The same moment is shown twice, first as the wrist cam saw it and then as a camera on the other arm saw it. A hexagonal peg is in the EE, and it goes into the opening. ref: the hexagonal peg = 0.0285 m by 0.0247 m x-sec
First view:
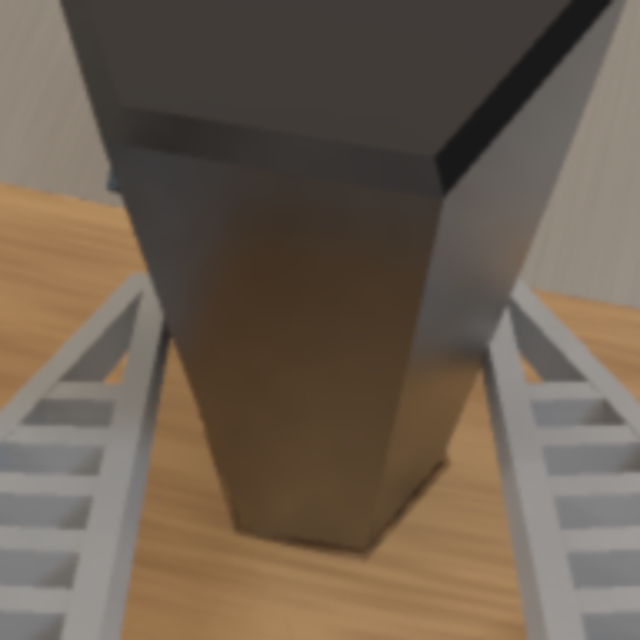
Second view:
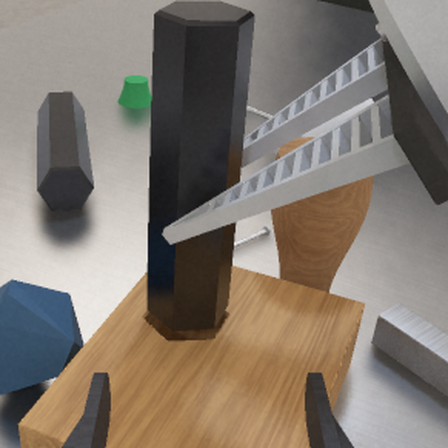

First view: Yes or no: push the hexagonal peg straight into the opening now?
Yes. It's lined up and straight, so slide it straight in.
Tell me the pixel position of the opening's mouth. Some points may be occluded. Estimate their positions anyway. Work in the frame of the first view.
x=323, y=439
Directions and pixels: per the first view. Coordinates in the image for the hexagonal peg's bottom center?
x=323, y=438
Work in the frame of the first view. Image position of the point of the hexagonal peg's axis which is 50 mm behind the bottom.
x=323, y=303
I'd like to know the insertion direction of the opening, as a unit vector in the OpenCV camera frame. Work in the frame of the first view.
[0.00, 0.43, 0.90]
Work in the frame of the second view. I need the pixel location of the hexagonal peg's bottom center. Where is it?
x=187, y=310
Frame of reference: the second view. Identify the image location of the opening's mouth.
x=186, y=315
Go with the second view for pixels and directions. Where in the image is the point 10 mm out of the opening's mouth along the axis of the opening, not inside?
x=187, y=292
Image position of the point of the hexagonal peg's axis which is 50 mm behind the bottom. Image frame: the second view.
x=195, y=181
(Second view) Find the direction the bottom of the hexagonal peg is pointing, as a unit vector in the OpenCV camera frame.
[-0.06, 0.79, 0.61]
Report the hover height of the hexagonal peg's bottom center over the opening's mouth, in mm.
2.5 mm
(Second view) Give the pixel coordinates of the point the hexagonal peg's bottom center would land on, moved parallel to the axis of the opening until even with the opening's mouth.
x=187, y=316
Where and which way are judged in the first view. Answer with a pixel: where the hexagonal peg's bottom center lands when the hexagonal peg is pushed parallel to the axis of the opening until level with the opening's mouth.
x=323, y=442
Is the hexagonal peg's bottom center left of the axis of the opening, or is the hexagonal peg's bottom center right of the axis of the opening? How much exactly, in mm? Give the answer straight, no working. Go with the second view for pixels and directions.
Right, 0.4 mm
